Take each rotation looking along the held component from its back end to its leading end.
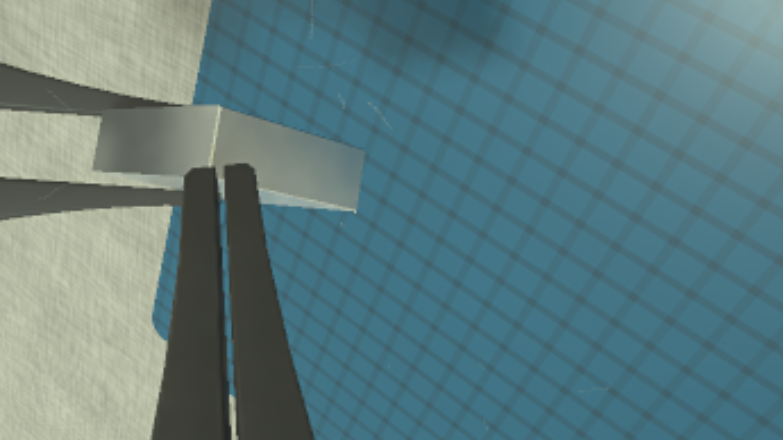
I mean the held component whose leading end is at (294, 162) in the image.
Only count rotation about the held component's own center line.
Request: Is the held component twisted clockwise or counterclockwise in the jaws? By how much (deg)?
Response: 7° counterclockwise
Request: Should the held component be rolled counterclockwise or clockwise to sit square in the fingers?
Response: clockwise
